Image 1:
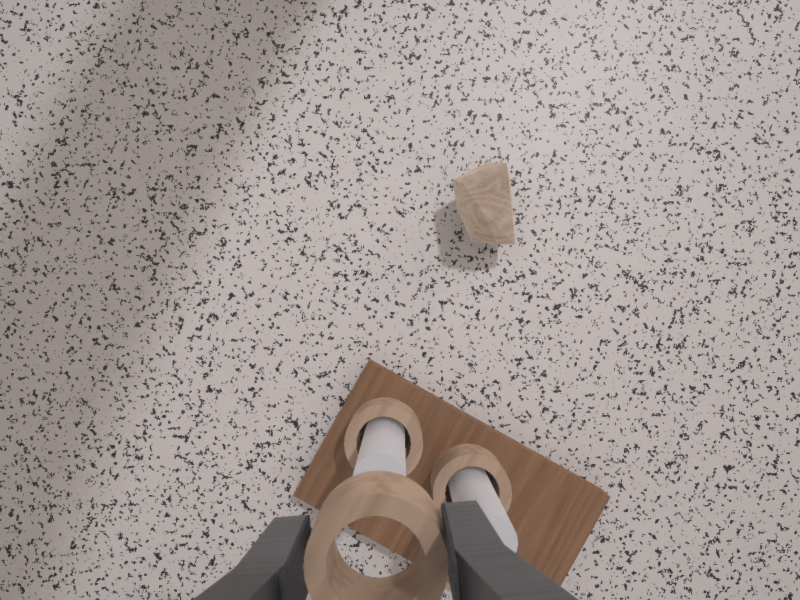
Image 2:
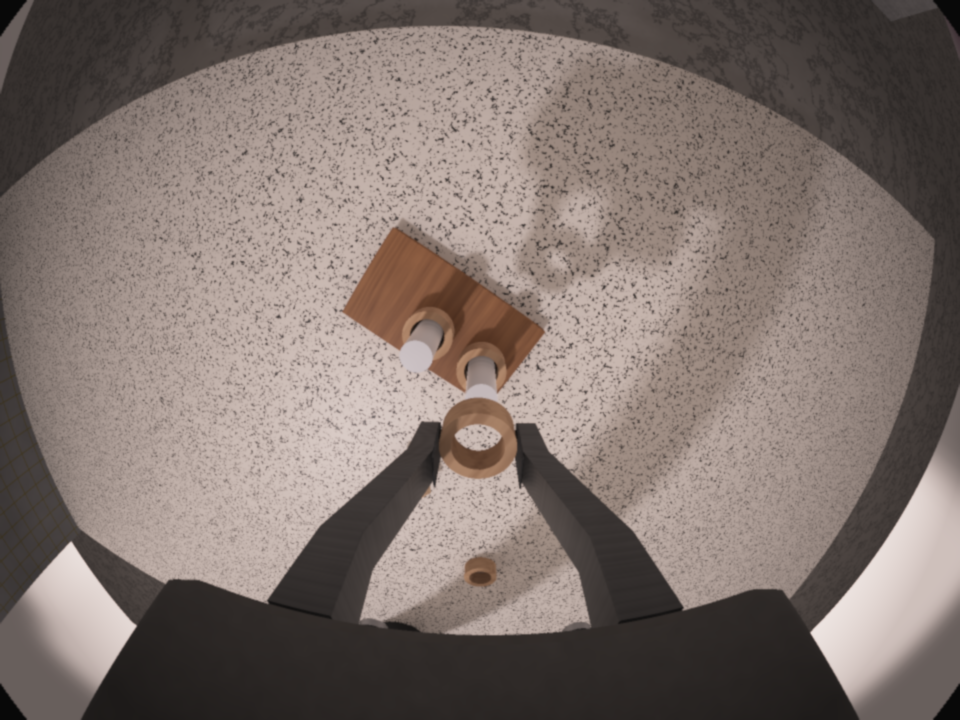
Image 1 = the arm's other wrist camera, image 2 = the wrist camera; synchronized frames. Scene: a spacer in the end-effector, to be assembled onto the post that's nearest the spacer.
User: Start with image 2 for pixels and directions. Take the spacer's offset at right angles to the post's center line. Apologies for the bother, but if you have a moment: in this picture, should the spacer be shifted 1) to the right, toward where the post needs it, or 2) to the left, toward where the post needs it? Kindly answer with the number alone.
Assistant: 1
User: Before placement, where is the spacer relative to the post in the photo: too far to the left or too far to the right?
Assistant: It's too far to the left.
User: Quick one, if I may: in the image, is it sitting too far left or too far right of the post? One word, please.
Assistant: left
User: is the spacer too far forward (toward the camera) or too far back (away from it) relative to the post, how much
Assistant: too far forward, 1.0 mm
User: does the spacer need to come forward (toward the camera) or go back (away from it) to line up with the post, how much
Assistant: back, 1.0 mm
